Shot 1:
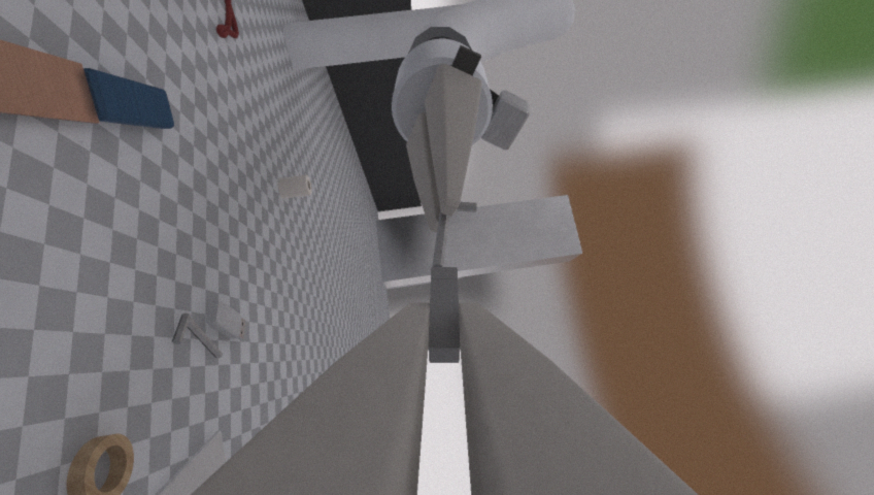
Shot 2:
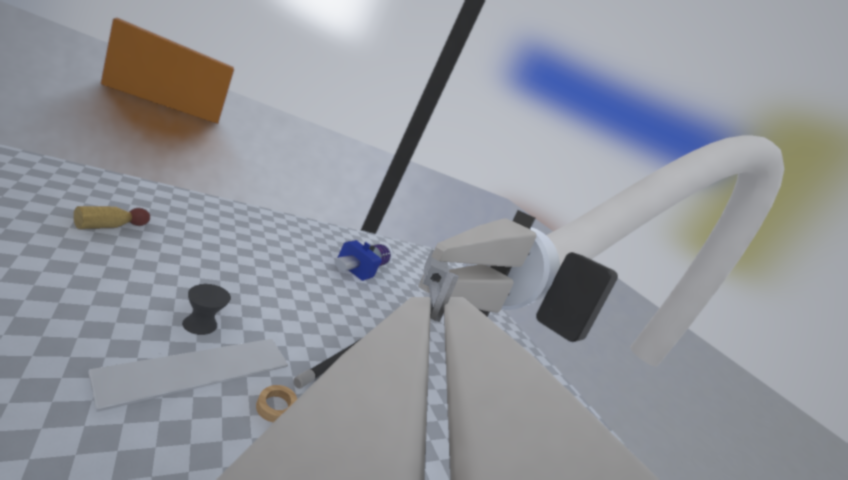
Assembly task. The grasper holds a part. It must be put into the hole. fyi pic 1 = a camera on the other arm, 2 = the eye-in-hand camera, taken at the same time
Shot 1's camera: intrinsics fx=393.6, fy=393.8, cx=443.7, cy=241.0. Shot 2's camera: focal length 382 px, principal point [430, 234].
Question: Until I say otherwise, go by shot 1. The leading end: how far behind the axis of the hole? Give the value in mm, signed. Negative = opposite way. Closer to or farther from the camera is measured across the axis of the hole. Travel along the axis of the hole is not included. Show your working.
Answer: Shot 1: leading end at [437, 267], hole at [444, 274]
Shot 2: leading end at [434, 285], hole at [435, 278]
Let g be the gap along the axis, d the offset away from shot 1's camera, and s the offset to the right in shot 1
s ≈ -2.6 mm
In shot 1 it looks 2.8 mm out along the axis: 0.73 g - 0.69 d - 0.01 s = 2.8
In shot 2 it looks -1.0 mm across the axis (right is positive): -0.91 d + 0.41 s = -1.0
Solving: g = 3.7 mm, d = -0.1 mm
So: -0.1

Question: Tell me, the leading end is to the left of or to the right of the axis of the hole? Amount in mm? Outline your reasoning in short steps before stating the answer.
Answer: Leading end at [437, 267], hole at [444, 274]
Gap along the axis ≈ 3.7 mm
Pushed straight in, it lands at [437, 274]
Its miss has a component of 6.7 px to the left
Scale that way ≈ 2.58 px/mm
Offset = 6.7 / 2.58 = 2.6 mm
So: left, 2.6 mm

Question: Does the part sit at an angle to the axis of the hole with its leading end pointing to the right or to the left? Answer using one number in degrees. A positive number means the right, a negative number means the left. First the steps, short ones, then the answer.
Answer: Leading end at [437, 267]
30 mm back along its center line: [443, 220]
If it were straight, that would be at [438, 220]
The difference has a component of 5.2 px to the right
At about 2.21 px/mm, that's 5.2 / 2.21 = 2.4 mm
Its back end leans asin(2.4 / 30) = 5° that way, so its leading end points to the left
So: -5
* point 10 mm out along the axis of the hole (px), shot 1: [444, 257]
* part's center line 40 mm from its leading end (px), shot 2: [436, 311]
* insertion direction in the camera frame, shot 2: [0.01, -0.17, 0.99]
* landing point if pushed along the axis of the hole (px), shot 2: [434, 283]

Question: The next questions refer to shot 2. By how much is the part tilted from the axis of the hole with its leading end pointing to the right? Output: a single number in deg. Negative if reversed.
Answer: -1
